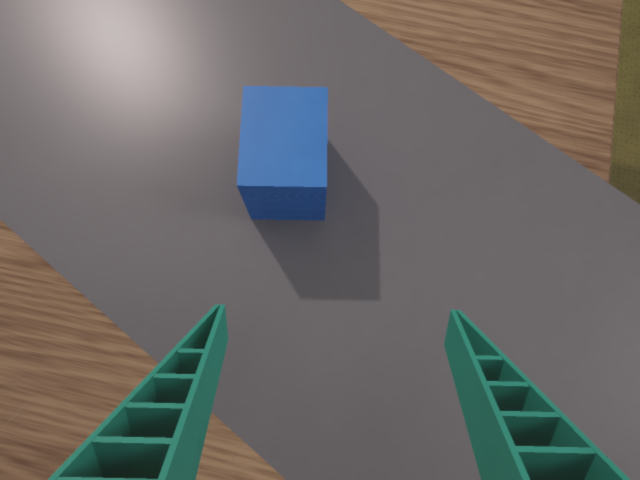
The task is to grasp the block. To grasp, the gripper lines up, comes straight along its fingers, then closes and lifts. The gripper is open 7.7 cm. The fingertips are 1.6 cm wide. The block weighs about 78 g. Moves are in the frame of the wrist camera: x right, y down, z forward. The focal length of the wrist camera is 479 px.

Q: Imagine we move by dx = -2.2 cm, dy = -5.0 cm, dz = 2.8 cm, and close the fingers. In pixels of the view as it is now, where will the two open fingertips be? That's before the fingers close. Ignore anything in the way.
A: (185, 186) and (373, 191)

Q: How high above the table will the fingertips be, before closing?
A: 5.5 cm

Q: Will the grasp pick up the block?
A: No

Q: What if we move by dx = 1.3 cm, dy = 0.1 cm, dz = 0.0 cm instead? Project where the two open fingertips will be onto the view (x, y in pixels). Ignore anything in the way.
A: (265, 324) and (485, 329)

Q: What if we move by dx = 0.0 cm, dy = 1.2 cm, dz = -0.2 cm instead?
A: (225, 357) and (448, 363)

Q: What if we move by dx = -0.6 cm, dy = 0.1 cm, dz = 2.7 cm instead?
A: (225, 312) and (414, 316)

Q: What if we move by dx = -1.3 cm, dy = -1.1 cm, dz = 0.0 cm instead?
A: (189, 291) and (409, 296)
